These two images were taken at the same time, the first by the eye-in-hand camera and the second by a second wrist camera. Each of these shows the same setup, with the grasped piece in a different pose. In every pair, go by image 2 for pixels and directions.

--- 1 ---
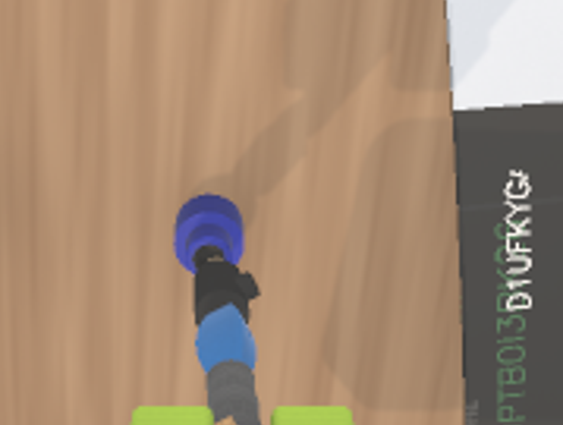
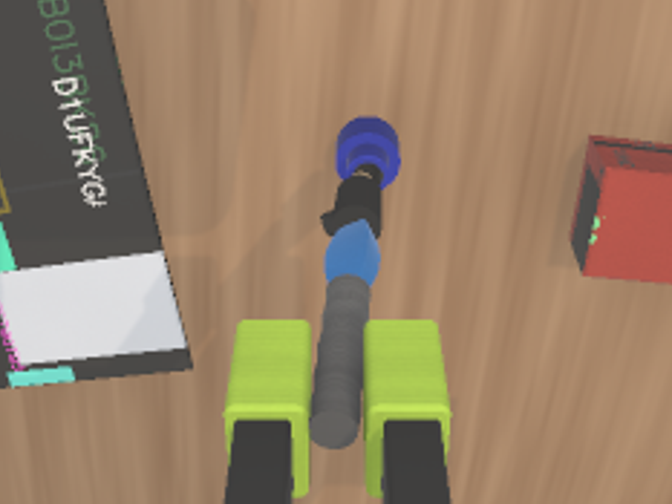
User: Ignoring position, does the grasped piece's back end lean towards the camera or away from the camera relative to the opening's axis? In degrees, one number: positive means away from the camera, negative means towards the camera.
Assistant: +0.9

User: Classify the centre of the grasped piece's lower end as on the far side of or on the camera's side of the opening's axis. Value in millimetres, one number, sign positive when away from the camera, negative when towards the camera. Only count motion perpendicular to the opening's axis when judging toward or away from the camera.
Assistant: -0.3

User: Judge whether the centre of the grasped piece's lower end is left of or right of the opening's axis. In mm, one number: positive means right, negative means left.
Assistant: -1.2

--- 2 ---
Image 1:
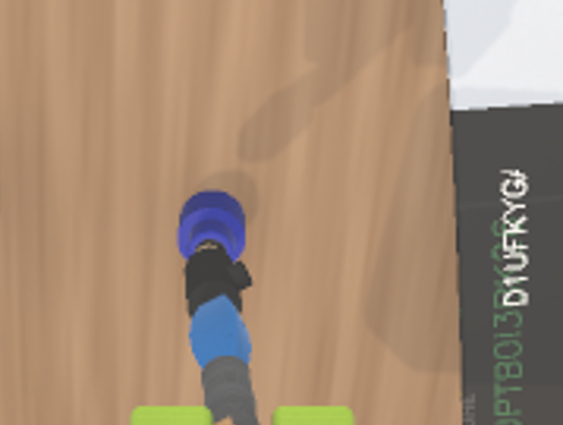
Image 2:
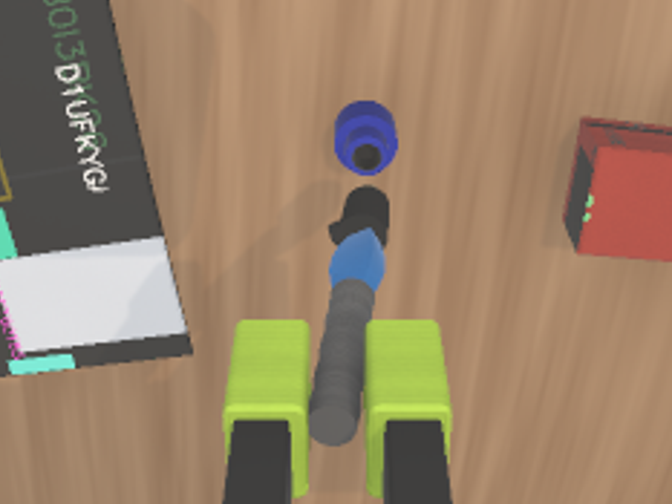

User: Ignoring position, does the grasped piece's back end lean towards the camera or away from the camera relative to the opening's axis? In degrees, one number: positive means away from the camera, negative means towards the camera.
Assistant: -1.5

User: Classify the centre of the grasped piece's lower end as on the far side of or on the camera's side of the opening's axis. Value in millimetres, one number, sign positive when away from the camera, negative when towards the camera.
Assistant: +3.5

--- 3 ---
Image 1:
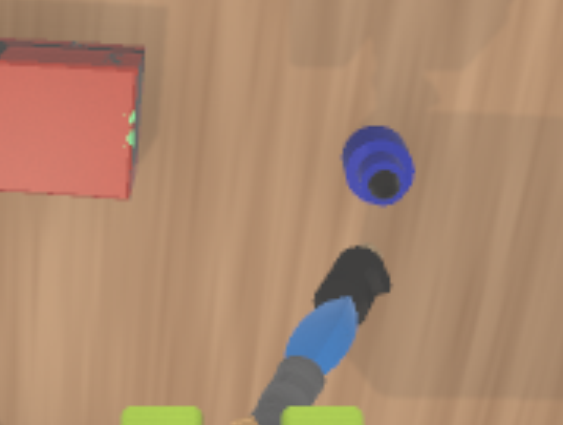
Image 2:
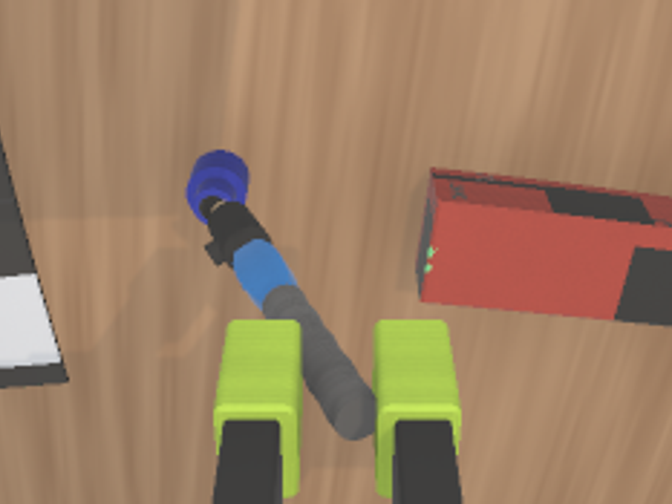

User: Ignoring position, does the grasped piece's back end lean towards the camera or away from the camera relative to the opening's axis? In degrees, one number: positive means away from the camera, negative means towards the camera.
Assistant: -8.7

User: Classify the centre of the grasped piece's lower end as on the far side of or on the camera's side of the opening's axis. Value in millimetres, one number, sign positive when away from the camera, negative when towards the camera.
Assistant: -7.2

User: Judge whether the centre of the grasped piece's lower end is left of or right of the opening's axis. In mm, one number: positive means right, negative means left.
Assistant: +2.0

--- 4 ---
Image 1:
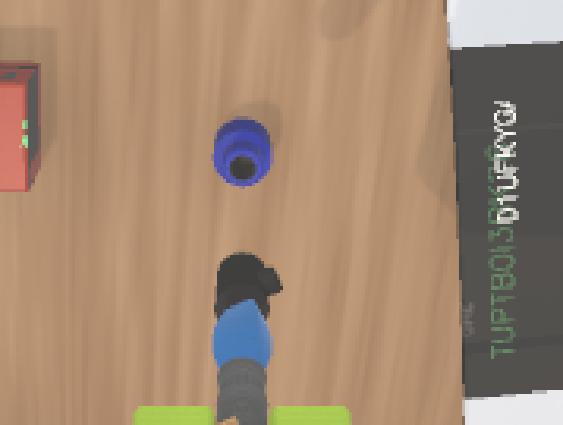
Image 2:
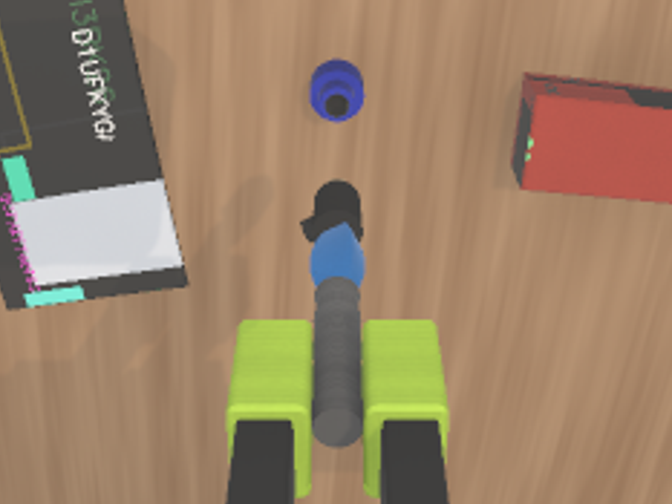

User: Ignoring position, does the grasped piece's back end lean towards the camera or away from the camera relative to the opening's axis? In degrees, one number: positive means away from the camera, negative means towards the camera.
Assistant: +0.1

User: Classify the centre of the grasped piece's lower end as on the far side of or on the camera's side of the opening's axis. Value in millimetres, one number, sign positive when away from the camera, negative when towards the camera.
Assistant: -0.2

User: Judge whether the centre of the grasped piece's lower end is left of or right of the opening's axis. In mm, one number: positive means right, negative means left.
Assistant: 0.0

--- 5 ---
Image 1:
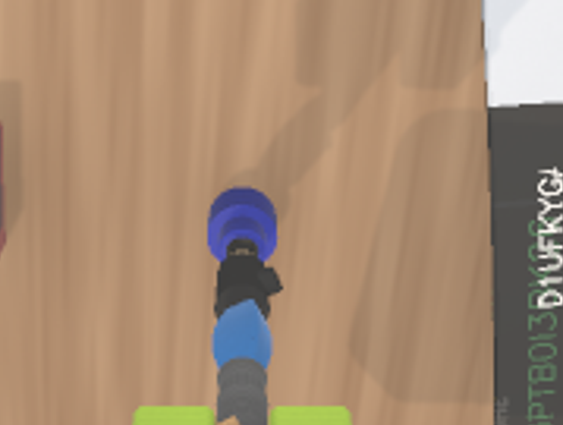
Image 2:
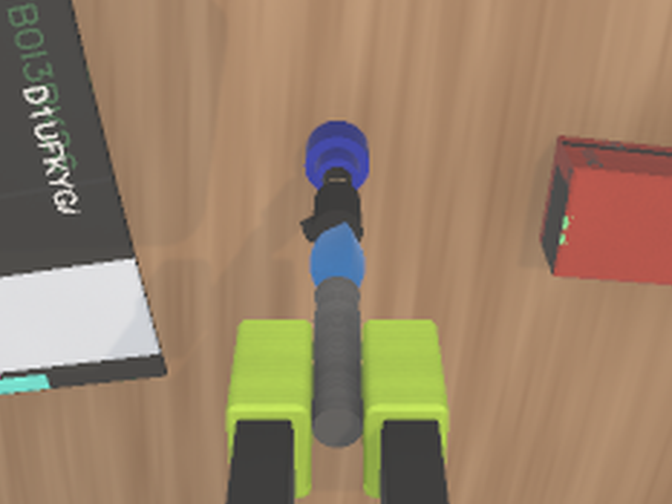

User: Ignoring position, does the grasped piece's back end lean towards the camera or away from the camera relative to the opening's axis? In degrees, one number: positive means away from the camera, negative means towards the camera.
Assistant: -0.1

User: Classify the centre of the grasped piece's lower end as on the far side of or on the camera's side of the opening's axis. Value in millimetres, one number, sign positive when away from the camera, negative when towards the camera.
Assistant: 0.0

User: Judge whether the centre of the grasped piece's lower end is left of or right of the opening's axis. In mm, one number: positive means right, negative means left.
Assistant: 0.0
